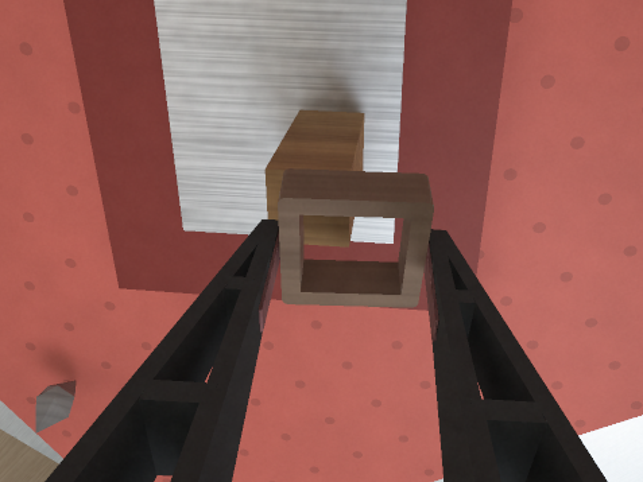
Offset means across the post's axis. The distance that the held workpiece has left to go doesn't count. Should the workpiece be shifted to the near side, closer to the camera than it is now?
No

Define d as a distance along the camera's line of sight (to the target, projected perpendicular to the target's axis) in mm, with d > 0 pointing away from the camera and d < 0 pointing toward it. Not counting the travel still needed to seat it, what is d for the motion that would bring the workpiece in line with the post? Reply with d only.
4.3

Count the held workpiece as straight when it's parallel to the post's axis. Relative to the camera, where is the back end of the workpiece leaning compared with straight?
Away from the camera

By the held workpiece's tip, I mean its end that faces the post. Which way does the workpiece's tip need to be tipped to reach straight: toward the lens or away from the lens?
Away from the lens, by 9°.

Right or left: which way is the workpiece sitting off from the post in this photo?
right

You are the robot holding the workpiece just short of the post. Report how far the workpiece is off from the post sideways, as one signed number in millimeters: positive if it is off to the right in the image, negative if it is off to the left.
+10.8 mm

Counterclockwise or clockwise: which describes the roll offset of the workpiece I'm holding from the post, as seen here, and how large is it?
Clockwise, 2°.

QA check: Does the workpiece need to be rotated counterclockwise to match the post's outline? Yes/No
Yes

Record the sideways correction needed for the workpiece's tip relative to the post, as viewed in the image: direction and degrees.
Right, 8°

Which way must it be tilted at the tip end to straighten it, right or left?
right

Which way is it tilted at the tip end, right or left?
left
